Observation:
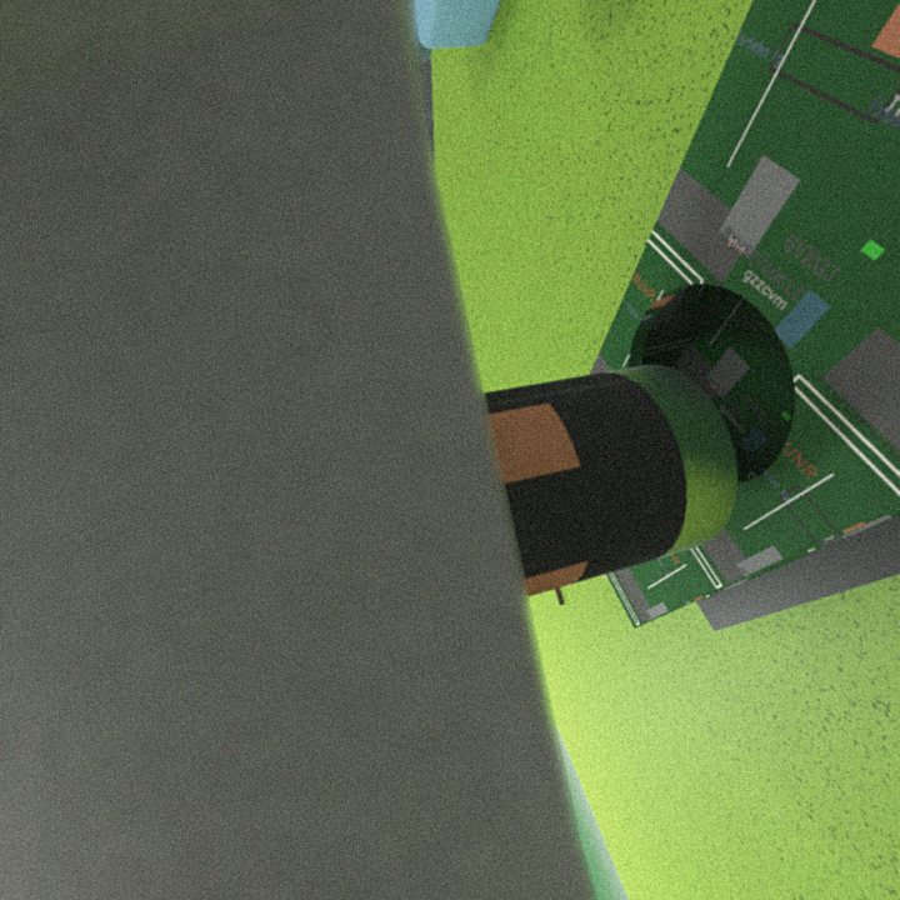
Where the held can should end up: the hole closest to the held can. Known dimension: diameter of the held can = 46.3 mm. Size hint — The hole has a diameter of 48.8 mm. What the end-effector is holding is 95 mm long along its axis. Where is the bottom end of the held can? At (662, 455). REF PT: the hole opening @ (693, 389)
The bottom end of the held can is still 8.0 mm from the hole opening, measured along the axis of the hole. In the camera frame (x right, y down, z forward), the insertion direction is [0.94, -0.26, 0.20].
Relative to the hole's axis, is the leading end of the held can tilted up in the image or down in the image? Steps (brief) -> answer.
Leading end at (662, 455)
30 mm back along its center line: (556, 479)
If it were straight, that would be at (557, 488)
The difference has a component of 8.3 px up in the image
At about 4.23 px/mm, that's 8.3 / 4.23 = 2.0 mm
Its rear end leans asin(2.0 / 30) = 4° that way, so its leading end points down in the image
Answer: Down

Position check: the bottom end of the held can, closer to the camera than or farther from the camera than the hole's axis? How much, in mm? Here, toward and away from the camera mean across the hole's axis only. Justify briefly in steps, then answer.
Leading end at (662, 455), hole at (693, 389)
Gap along the axis ≈ 8.0 mm
Pushed straight in, it lands at (689, 447)
Its miss has a component of 23.0 px farther from the camera
Scale that way ≈ 2.96 px/mm
Offset = 23.0 / 2.96 = 7.8 mm
Answer: Farther, 7.8 mm

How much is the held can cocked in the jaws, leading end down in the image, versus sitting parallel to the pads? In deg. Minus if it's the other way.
7

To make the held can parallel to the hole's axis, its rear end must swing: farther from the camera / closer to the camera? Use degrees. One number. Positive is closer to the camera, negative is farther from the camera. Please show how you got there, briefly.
If it were straight, the held can would be seen about 54° from end-on
It's seen about 52° from end-on
Its rear end leans 54 - 52 = 2° closer to the camera, so its leading end points farther from the camera
Answer: -2

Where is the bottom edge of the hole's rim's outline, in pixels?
(727, 486)

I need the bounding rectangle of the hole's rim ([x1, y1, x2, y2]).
[628, 283, 794, 485]
